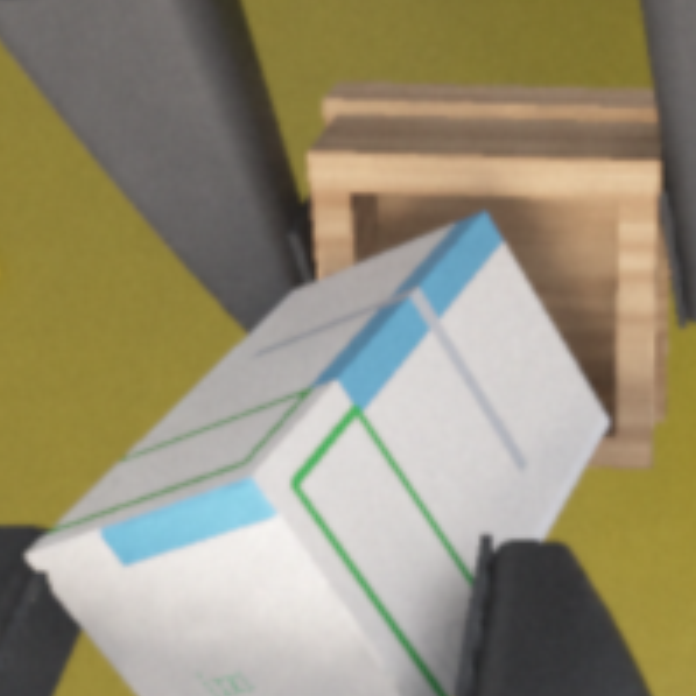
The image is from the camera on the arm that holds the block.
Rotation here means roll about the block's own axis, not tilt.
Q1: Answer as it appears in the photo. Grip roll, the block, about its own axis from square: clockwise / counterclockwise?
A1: Counterclockwise

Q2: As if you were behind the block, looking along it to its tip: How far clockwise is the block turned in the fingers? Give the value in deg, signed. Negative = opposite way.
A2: -30
